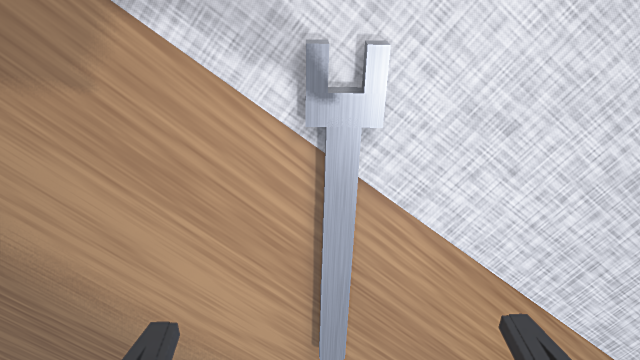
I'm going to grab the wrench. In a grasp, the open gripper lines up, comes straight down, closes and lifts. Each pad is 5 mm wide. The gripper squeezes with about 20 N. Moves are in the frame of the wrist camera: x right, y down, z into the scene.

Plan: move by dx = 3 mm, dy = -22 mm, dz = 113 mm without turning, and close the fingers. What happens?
It's held firmly, and lifts cleanly.

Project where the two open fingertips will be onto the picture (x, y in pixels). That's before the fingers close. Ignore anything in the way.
(256, 212) and (417, 209)

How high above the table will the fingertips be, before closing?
5 mm
